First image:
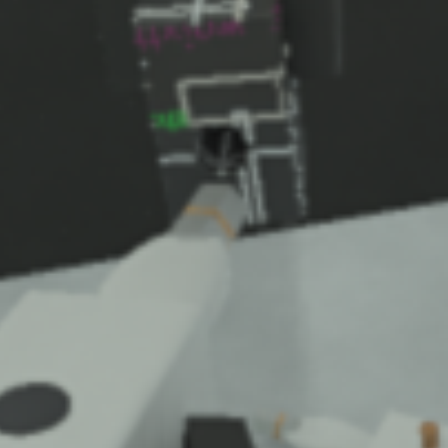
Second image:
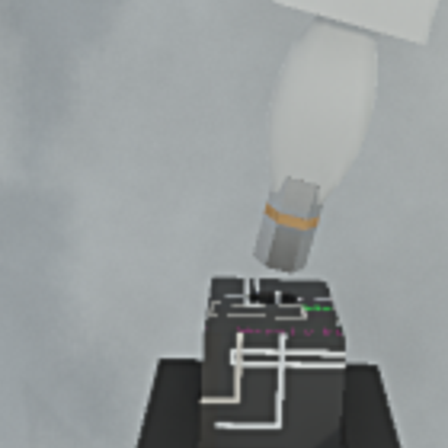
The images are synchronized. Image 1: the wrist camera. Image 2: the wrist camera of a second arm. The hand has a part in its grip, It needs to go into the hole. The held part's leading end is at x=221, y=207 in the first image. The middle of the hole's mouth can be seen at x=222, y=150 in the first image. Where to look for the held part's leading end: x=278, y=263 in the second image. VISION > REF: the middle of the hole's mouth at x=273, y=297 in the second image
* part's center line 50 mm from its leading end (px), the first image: x=76, y=428
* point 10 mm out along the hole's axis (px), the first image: x=215, y=192
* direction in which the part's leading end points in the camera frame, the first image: [0.31, -0.48, 0.82]
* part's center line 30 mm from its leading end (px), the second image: x=332, y=67
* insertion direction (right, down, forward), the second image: [-0.07, 0.98, 0.17]
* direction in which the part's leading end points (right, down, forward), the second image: [-0.28, 0.92, 0.26]
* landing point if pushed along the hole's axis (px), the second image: x=277, y=287
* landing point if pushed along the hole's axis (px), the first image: x=223, y=191
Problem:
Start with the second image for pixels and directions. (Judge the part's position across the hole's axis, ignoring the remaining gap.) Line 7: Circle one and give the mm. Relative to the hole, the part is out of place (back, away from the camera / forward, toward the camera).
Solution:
Back, away from the camera, 6.5 mm
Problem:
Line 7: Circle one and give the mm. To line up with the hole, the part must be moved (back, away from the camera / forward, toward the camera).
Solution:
Forward, toward the camera, 6.5 mm
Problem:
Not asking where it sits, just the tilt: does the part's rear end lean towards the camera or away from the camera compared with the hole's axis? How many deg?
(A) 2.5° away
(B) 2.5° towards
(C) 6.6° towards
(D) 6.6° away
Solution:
C
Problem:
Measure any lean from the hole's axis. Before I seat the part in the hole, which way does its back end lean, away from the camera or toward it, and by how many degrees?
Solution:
Toward the camera, by 6.6 degrees.
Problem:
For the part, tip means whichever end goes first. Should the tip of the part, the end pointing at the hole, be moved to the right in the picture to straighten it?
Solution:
Yes
